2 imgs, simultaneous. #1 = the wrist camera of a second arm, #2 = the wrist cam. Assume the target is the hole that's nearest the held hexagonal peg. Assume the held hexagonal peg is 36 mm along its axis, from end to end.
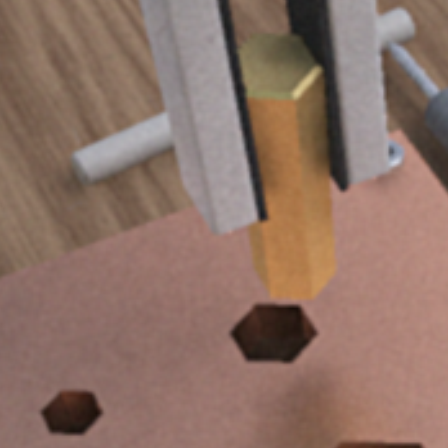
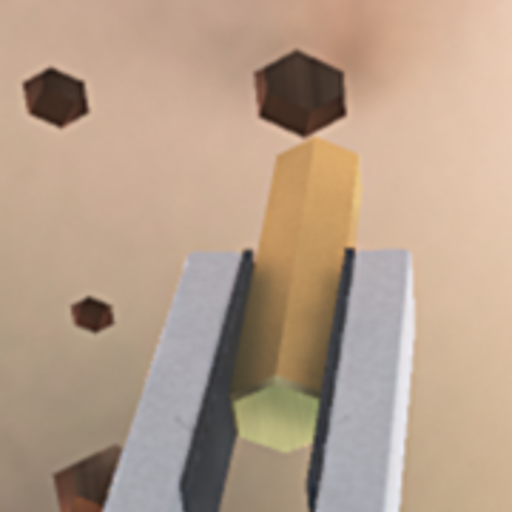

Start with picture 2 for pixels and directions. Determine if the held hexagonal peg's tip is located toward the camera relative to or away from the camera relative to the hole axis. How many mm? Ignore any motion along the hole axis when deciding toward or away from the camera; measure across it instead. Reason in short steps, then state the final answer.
Picture 2: tip at (320, 170), hole at (300, 94)
Picture 1: tip at (295, 272), hole at (273, 332)
Let g be the gap along the axis, d the offset away from picture 2's camera, and s the offset to the right in picture 2
s ≈ 4.2 mm
In picture 2 it looks 7.8 mm out along the axis: 0.5 g + 0.86 d - 0.02 s = 7.8
In picture 1 it looks 7.1 mm out along the axis: 0.69 g - 0.72 d + 0.01 s = 7.1
Solving: g = 12.3 mm, d = 2.0 mm
Answer: 2.0 mm away

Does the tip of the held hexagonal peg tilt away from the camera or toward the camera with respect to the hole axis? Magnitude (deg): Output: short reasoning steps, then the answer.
If it were straight, the held hexagonal peg would be seen about 33° from end-on
It's seen about 41° from end-on
Its back end leans 41 - 33 = 8° away from the camera, so its tip points toward the camera
Answer: 8° toward

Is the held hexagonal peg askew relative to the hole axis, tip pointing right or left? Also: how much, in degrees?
2° left
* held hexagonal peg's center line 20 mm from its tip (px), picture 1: (284, 164)
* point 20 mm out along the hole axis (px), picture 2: (277, 185)
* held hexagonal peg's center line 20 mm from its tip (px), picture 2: (300, 296)
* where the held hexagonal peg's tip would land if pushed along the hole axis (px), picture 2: (331, 115)
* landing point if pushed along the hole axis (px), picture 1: (306, 337)

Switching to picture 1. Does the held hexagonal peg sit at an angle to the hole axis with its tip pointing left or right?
left

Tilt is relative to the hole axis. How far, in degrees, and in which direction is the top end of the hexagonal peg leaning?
2° to the right
